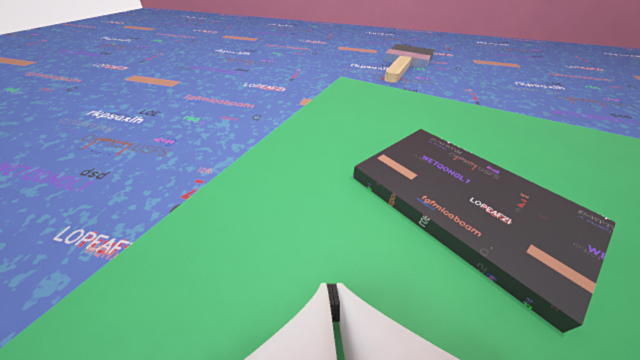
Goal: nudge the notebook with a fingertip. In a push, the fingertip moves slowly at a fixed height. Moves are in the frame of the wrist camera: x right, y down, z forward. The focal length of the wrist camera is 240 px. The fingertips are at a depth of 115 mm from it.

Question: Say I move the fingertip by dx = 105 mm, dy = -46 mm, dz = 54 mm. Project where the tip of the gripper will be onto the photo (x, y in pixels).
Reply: [477, 190]

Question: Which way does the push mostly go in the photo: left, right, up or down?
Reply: right

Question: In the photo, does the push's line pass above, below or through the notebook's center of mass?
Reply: Through it

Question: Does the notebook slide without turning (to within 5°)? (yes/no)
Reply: yes
